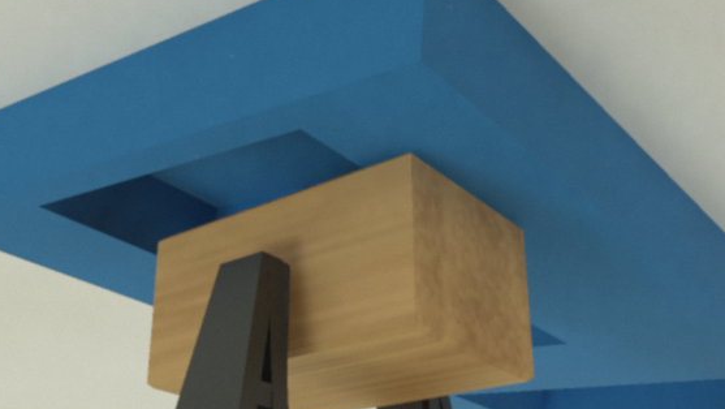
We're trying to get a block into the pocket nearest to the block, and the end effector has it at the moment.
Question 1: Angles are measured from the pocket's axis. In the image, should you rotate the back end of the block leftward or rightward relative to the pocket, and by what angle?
Leftward, 4°

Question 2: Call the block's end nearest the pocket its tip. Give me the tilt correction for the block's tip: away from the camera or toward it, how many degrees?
Toward the camera, 4°

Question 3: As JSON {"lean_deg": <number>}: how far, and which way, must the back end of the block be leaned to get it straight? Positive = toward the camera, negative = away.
{"lean_deg": -4}

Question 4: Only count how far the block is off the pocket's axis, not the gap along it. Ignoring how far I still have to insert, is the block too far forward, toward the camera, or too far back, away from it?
It's too far forward.

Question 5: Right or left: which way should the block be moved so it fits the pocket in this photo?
left

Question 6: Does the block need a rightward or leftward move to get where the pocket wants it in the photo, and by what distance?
Leftward, 13 mm

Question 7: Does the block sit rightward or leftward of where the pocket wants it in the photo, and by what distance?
Rightward, 13 mm
